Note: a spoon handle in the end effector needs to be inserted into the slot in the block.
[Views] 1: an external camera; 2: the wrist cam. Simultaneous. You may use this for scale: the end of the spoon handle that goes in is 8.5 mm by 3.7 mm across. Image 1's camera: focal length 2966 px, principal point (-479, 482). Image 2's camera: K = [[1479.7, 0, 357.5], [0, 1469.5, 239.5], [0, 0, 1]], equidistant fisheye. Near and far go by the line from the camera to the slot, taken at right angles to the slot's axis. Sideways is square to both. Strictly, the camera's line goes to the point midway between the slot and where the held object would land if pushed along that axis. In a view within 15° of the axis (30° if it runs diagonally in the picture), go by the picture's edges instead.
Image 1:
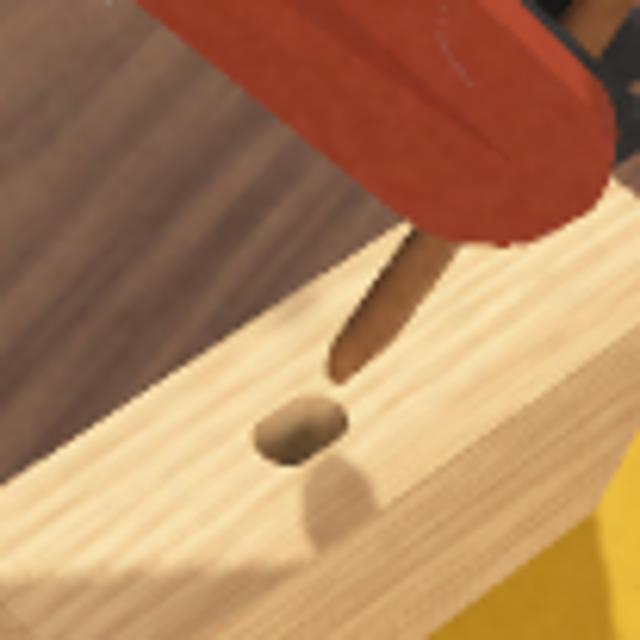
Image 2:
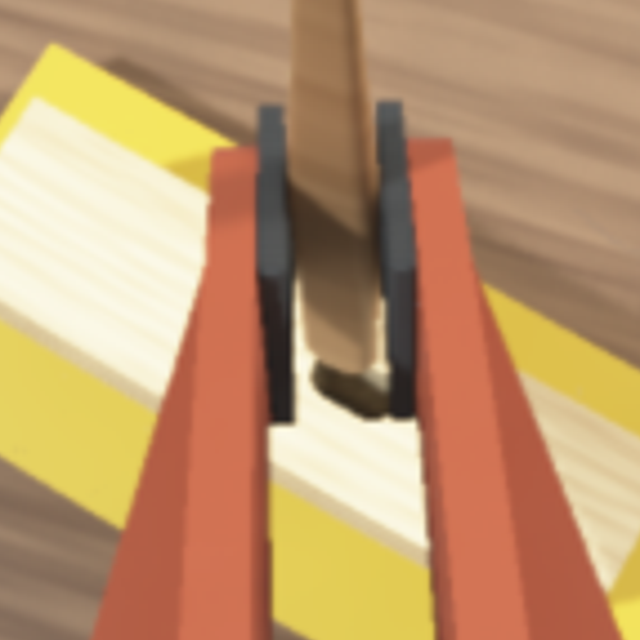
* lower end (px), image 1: (344, 367)
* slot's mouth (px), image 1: (300, 429)
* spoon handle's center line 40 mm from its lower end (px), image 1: (553, 72)
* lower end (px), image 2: (341, 359)
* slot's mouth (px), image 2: (353, 386)
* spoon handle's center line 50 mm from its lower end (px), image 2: (332, 152)
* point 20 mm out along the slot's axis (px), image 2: (359, 359)
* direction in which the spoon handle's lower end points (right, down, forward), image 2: [0.00, 0.40, 0.91]
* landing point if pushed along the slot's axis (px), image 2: (339, 370)
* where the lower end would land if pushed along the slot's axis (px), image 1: (323, 423)
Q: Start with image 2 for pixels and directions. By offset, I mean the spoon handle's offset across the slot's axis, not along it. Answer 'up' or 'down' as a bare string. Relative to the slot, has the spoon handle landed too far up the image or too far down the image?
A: up
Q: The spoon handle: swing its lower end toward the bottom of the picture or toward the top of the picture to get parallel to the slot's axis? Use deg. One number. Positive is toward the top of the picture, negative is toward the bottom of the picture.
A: 10.2
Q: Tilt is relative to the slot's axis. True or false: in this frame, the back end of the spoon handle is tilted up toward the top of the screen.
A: True
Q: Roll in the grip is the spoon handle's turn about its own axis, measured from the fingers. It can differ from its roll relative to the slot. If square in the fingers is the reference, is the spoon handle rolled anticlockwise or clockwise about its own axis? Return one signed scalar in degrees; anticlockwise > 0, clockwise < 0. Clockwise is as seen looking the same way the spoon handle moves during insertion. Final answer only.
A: -26.3
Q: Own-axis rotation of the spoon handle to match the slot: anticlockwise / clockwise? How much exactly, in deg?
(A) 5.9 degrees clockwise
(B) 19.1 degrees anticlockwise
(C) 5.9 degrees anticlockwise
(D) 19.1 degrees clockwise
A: A
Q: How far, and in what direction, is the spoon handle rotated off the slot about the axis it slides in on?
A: 5.9 degrees counterclockwise
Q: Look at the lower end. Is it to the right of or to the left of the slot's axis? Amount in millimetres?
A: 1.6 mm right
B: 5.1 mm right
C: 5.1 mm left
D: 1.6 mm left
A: D
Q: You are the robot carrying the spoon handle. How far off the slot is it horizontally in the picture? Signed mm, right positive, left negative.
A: -1.6 mm
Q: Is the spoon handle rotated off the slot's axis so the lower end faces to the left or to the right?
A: right
